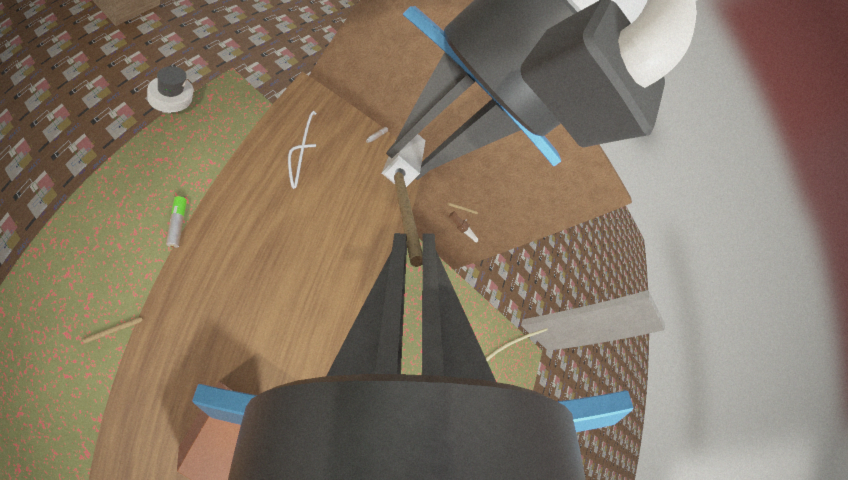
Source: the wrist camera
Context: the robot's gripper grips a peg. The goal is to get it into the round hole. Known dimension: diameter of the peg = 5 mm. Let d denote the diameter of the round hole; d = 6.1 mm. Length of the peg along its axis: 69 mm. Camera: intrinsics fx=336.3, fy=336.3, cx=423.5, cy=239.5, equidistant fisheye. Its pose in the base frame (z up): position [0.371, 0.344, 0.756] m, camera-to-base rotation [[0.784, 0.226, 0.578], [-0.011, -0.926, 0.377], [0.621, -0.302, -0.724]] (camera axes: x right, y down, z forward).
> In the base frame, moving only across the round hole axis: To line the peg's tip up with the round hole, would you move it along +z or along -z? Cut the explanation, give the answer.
-z
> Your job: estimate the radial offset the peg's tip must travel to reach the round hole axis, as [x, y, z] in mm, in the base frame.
[1.8, -2.2, -2.9]
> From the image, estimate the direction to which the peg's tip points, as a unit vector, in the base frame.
[0.20, 0.85, -0.49]
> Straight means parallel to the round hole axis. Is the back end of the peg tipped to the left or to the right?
right
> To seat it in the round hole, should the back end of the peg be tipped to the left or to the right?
left
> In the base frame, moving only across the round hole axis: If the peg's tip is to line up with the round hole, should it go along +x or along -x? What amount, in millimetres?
+x, 1.8 mm
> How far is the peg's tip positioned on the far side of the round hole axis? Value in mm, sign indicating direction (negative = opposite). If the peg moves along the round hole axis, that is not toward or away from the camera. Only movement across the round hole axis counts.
-4.0
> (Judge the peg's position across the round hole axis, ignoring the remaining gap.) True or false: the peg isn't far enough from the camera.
True
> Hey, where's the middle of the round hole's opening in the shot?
[400, 173]
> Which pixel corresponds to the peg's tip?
[398, 174]
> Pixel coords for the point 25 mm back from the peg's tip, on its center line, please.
[403, 198]
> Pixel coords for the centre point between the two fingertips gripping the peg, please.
[414, 238]
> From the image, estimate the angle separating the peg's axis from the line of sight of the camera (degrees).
26°
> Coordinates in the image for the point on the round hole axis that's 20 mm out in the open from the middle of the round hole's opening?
[395, 189]
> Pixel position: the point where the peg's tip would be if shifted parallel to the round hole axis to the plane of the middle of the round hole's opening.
[400, 166]
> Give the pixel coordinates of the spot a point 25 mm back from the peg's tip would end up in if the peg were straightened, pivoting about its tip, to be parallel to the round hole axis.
[391, 196]
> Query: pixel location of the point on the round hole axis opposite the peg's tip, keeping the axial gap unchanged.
[397, 181]
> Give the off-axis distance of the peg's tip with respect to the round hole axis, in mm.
4.1 mm
